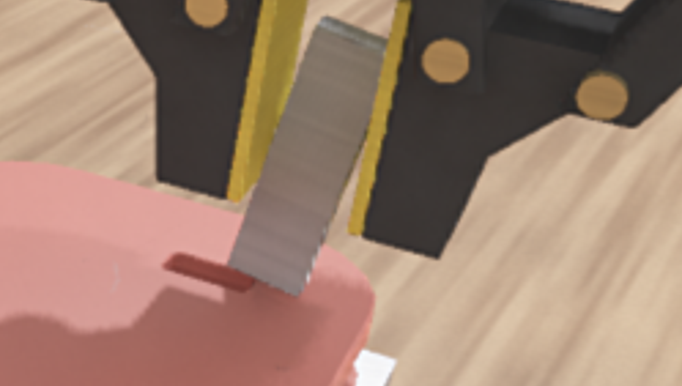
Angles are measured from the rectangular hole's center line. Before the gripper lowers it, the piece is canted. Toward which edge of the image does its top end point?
Right
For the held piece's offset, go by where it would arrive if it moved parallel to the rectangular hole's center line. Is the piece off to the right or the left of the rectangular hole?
It's off to the right.
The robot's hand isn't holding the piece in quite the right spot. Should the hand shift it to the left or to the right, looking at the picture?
It should shift it to the left.
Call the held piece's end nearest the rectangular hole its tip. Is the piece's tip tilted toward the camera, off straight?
No.
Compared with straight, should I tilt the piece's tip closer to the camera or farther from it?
Closer to the camera.
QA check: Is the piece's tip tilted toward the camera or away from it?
The tip is tilted 6° away from the camera.
